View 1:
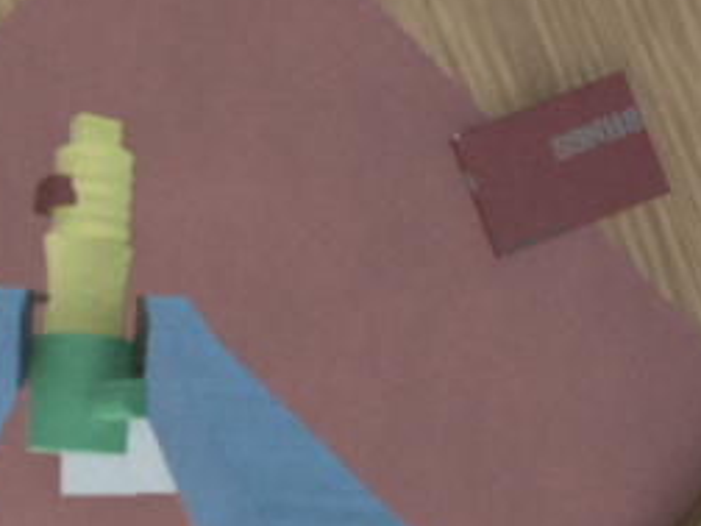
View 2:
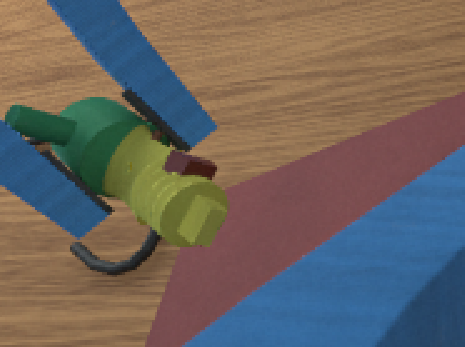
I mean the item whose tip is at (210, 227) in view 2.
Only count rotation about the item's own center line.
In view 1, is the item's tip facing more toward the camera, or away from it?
away
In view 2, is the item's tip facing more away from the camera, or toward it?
toward
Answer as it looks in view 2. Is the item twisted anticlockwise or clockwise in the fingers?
anticlockwise
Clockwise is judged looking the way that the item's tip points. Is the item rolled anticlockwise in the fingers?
no
